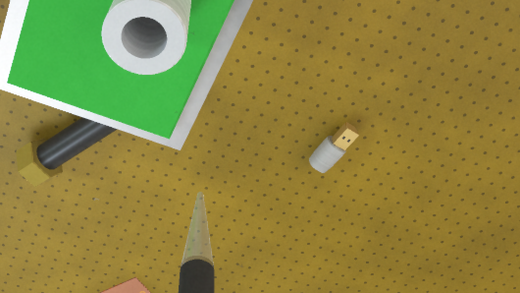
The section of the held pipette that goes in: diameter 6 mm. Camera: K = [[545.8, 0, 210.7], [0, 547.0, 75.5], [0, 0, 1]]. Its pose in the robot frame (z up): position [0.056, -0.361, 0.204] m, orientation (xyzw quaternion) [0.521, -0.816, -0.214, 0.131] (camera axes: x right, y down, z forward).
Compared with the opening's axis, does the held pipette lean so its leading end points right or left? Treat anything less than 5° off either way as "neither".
neither
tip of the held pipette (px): (200, 193)
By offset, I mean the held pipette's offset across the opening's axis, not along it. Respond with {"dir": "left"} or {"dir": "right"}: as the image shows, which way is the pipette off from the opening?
{"dir": "right"}
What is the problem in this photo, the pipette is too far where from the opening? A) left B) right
B
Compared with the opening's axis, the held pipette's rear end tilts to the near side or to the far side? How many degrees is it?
0°
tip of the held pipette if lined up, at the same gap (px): (131, 84)
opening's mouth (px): (144, 38)
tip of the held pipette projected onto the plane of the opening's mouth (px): (202, 137)
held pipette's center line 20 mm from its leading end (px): (197, 269)
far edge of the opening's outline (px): (142, 58)
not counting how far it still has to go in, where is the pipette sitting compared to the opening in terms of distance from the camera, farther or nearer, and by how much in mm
farther, 24.4 mm
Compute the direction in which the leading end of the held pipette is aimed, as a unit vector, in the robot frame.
[0.00, 0.00, -1.00]
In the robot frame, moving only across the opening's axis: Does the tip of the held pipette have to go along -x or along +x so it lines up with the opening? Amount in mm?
+x, 29.5 mm
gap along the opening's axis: 20.5 mm
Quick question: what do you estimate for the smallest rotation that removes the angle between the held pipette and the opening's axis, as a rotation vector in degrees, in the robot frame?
[0, 0, 0]
